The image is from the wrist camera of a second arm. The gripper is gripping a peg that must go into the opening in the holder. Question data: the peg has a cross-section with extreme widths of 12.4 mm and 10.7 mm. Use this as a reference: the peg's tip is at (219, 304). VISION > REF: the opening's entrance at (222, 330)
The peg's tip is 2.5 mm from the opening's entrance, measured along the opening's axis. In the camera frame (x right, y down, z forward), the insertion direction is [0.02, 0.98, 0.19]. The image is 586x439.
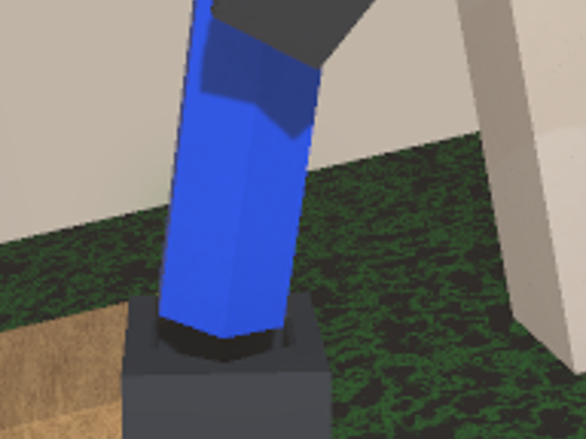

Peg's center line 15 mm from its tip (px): (241, 145)
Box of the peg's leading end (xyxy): [159, 274, 282, 336]
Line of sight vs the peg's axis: 63.3°
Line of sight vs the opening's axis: 68.7°
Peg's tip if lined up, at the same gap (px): (221, 304)
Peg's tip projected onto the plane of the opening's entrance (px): (220, 330)
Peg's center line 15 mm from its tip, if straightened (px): (216, 138)

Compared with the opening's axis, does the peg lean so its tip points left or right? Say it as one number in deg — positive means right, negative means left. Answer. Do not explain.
-8.0

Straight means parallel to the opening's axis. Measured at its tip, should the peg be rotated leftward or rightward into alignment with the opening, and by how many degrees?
Rightward, 8.0°

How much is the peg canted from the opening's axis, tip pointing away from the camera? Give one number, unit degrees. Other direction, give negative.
6.7

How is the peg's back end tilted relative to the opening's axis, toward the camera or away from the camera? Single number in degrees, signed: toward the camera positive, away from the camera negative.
6.7
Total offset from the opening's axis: 0.02 cm
